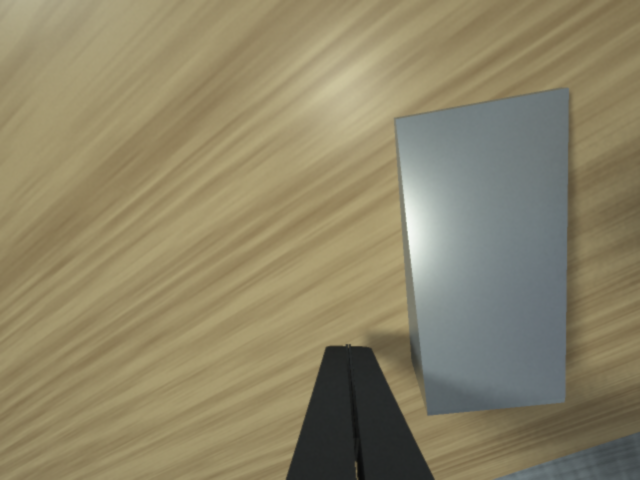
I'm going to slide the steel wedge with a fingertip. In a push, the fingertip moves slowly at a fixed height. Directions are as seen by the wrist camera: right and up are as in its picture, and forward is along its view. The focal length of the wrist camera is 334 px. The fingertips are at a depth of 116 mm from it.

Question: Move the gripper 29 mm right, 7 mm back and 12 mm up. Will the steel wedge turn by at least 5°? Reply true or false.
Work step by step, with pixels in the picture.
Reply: The push goes from (347, 354) to (437, 324).
In the picture, it goes mostly right.
The center of mass is at (479, 297). Projected to the push's height, it's at (486, 307).
The push's line passes through the center of mass.
Pushing right, through the center of mass, slides it with almost no turn.
Answer: false

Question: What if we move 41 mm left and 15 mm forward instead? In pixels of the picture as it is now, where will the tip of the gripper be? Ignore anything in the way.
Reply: (240, 341)
